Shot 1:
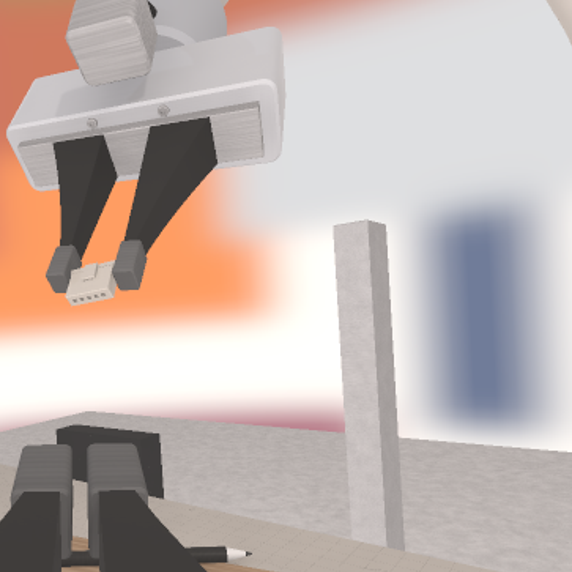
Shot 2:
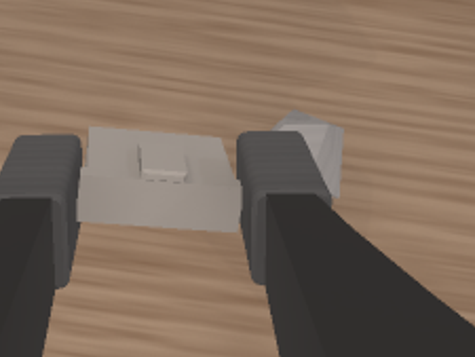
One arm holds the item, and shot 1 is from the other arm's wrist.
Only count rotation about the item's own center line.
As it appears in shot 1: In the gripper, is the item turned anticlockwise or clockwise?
anticlockwise
